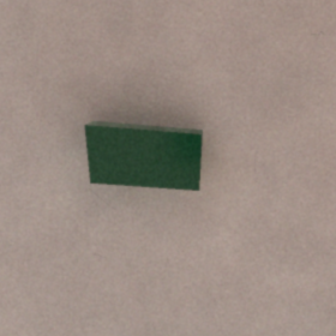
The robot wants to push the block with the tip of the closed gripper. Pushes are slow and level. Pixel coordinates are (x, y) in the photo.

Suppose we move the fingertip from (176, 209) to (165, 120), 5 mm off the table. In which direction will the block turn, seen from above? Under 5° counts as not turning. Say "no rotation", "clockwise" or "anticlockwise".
anticlockwise
